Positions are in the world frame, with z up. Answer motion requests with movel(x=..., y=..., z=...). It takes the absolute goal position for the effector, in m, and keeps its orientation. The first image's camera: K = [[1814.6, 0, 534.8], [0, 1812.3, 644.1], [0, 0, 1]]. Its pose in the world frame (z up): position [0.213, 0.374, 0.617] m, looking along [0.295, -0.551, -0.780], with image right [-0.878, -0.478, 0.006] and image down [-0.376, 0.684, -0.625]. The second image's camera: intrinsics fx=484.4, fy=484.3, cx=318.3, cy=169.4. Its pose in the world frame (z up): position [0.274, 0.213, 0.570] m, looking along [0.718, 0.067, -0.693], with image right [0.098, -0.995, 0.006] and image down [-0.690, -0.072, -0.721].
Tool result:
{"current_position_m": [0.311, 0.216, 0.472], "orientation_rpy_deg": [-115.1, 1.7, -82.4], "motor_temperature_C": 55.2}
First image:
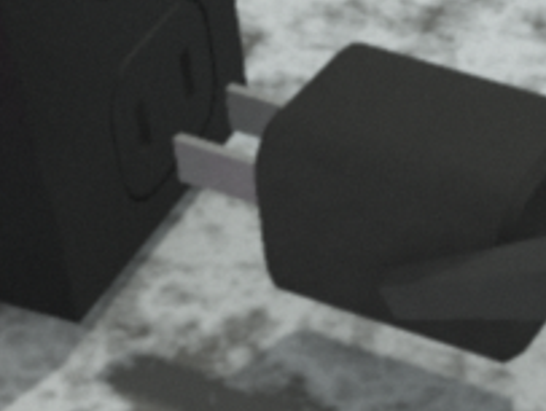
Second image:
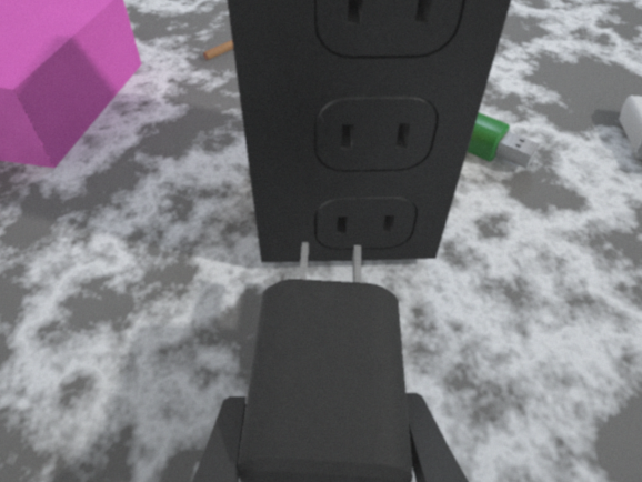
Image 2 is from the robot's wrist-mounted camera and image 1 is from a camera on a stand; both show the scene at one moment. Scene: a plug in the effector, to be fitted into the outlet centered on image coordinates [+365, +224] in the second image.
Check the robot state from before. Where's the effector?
[0.311, 0.216, 0.472]
